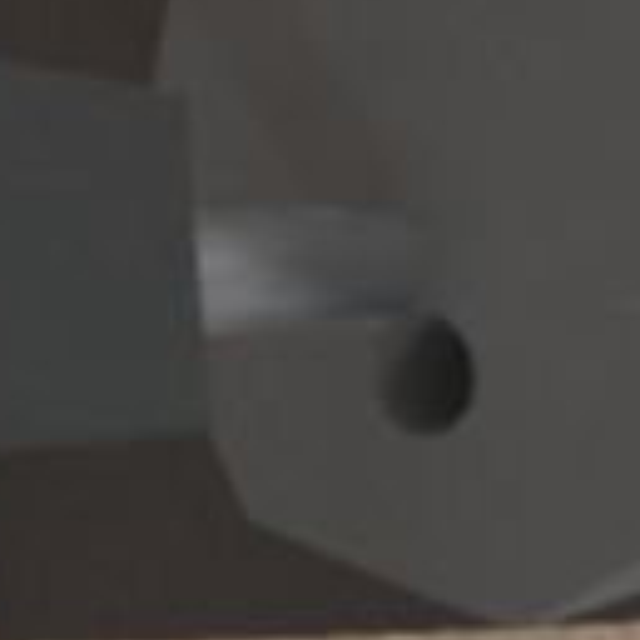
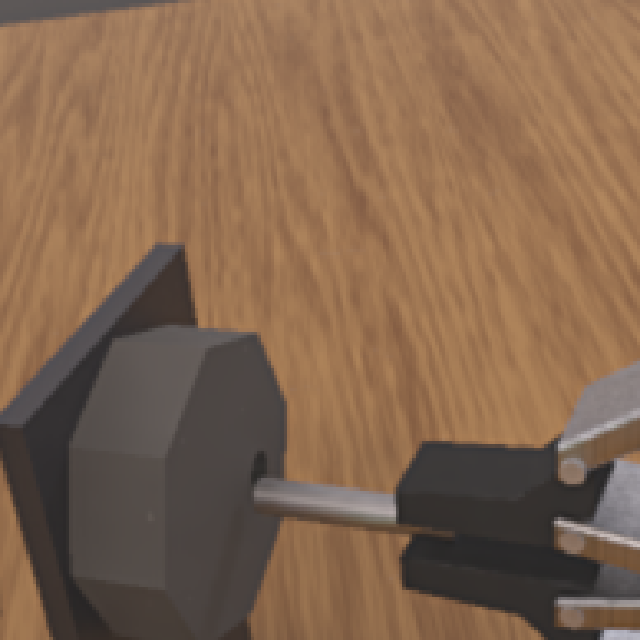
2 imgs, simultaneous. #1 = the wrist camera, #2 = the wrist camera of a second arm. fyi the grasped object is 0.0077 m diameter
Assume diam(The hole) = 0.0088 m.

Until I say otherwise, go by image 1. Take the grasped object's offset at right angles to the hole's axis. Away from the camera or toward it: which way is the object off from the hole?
away
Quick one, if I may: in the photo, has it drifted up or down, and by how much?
Up, 7.5 mm
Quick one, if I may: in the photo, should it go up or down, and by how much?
Down, 7.5 mm
